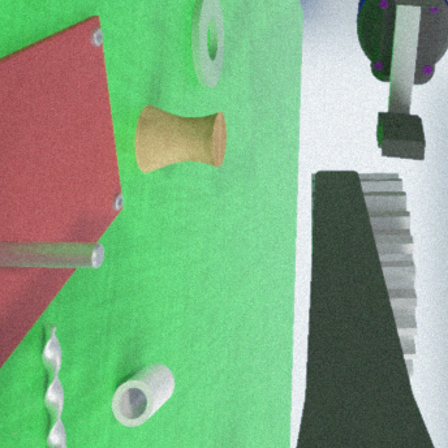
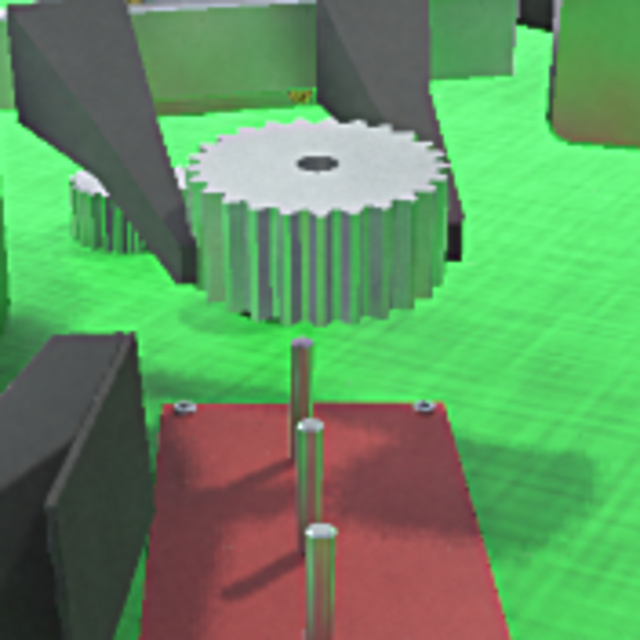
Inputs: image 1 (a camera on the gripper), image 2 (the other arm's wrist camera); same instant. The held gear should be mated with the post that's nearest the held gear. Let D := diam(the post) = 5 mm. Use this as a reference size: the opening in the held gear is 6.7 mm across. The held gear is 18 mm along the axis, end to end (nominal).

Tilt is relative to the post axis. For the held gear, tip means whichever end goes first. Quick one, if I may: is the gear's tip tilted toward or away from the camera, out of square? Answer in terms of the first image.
Toward
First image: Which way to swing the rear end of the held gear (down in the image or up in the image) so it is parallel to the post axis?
down
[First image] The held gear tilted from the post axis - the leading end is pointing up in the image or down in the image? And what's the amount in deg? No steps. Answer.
down, 2°
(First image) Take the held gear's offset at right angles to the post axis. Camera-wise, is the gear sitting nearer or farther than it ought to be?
nearer
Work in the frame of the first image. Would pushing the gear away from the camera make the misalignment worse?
No
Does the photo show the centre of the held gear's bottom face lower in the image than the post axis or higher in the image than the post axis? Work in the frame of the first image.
lower
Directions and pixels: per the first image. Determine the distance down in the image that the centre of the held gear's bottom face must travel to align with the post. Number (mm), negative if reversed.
-2.8
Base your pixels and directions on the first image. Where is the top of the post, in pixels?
[100, 255]
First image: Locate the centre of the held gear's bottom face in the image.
[311, 274]
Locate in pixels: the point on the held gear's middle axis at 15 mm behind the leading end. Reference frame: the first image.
[386, 273]
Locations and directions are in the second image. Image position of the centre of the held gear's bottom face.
[317, 270]
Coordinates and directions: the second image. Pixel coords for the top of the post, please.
[321, 528]
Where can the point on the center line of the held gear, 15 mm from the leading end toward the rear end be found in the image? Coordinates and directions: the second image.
[317, 179]
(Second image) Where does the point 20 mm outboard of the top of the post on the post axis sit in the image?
[323, 419]
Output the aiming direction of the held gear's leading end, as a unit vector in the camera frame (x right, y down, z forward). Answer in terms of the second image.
[0.00, 0.85, 0.53]
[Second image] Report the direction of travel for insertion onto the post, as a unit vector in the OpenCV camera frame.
[-0.01, 0.89, 0.45]
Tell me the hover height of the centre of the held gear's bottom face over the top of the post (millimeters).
44.1 mm
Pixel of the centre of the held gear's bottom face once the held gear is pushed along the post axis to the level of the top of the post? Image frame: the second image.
[313, 519]
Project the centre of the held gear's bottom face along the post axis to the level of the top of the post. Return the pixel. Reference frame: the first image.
[93, 269]
